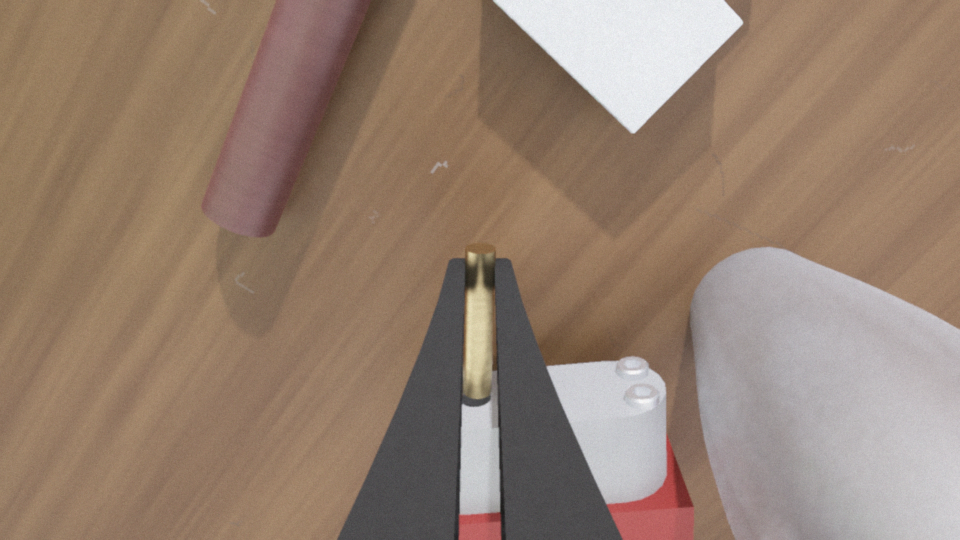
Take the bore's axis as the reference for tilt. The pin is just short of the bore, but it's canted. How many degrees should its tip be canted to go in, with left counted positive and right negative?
-7°
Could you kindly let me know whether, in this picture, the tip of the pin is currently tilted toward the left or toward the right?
The tip is tilted toward the left.
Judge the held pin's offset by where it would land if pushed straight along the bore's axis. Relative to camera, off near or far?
Far
